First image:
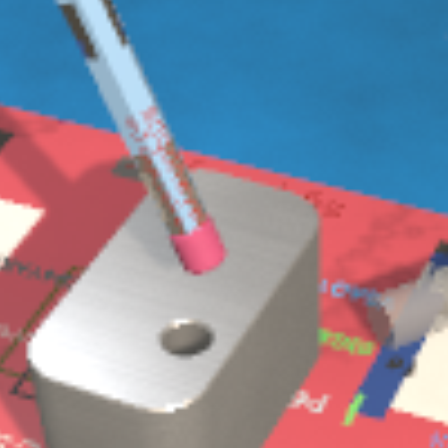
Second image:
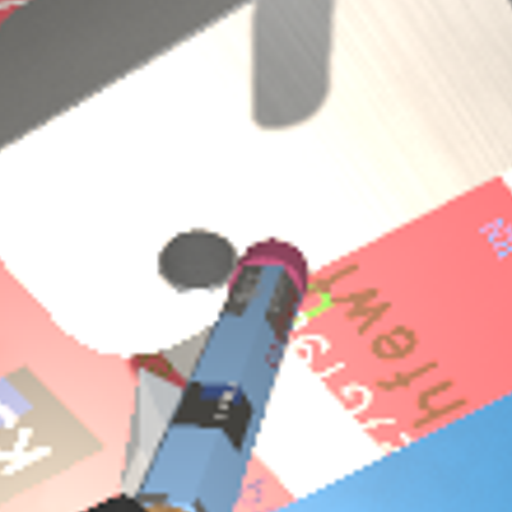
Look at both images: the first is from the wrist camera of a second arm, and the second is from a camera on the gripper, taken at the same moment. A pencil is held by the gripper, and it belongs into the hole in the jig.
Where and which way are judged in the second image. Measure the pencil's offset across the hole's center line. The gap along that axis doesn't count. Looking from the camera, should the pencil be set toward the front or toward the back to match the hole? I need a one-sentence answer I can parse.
It should be set toward the back.

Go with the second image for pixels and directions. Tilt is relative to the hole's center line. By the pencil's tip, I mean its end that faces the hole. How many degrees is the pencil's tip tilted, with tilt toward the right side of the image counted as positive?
10°

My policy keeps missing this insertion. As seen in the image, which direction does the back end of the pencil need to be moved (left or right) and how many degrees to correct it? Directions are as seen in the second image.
Right, 10 degrees

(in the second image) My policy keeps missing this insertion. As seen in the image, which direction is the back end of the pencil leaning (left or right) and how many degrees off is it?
Left, 10 degrees

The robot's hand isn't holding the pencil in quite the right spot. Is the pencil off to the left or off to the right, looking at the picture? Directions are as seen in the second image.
It's off to the right.

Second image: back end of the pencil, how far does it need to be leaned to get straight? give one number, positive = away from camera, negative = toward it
+19°

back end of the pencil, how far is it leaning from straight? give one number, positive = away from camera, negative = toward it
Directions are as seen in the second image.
-19°
